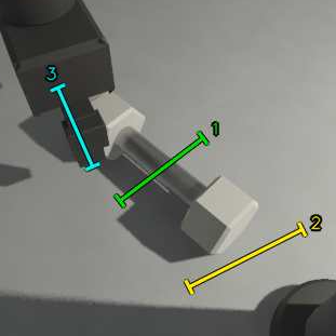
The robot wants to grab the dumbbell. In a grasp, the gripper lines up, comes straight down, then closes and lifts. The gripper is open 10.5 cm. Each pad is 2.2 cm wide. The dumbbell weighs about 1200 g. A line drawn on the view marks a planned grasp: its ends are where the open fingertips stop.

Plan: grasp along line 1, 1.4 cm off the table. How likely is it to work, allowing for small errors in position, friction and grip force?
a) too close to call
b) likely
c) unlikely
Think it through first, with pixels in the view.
Open fingertips: (119, 200) and (203, 138)
Way in: clear.
The fingers overlap it by 2.5 cm from their tips.
Width at the pads: 2.3 cm
Once gripped, the pads press on it head-on.
Weight: about 1200 g
Center of mass: (161, 167), 0.4 cm horizontally from the middle of where it's gripped
The pads can hold that.
Answer: b
